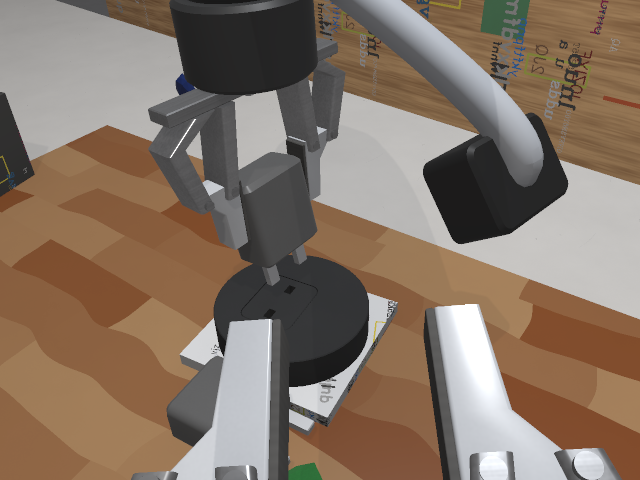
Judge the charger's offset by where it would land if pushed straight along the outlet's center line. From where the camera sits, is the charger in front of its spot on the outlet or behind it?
behind
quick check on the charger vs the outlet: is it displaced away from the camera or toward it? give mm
away from the camera, 5.9 mm
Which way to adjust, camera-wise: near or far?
Near.
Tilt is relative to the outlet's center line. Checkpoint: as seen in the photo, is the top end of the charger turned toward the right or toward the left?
left
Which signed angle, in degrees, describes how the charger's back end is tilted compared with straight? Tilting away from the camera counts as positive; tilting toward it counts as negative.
+7°
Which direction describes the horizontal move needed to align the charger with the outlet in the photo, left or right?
Left
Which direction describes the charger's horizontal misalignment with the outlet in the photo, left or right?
Right
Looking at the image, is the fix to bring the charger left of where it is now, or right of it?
The fix is to bring it left.
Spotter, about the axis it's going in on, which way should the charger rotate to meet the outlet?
Counterclockwise
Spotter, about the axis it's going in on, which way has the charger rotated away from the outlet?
Clockwise
